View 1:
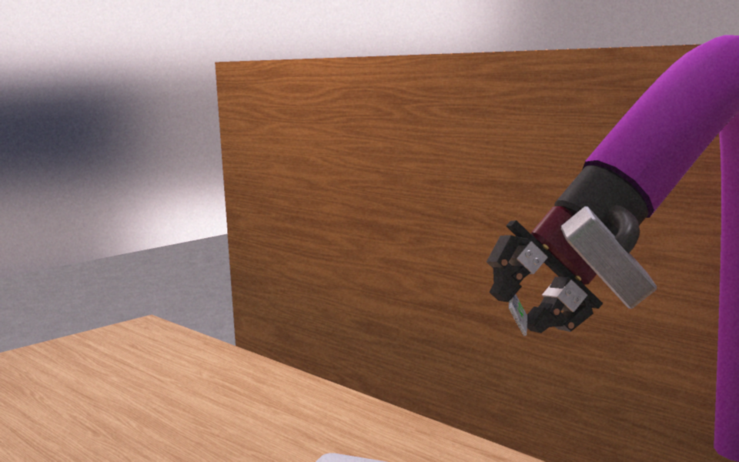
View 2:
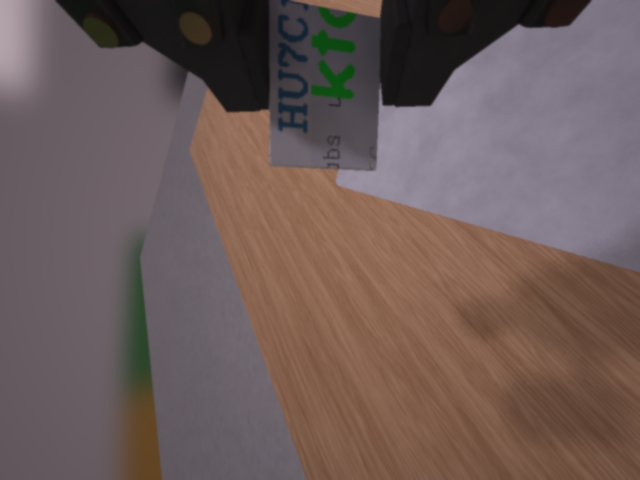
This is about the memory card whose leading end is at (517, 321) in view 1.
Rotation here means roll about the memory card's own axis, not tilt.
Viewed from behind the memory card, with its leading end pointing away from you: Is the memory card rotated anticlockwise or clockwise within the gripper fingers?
Anticlockwise
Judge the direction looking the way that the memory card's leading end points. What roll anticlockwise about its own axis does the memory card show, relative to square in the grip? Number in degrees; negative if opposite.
+17.9
